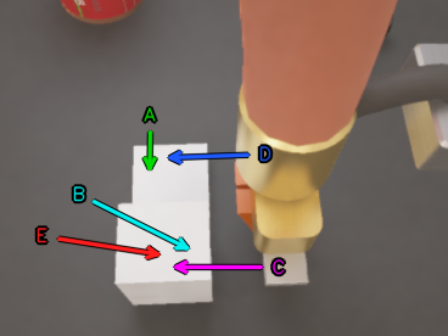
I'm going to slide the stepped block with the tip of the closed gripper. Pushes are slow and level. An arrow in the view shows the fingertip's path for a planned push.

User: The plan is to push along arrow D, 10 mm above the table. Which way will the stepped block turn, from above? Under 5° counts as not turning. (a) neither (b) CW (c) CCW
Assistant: c
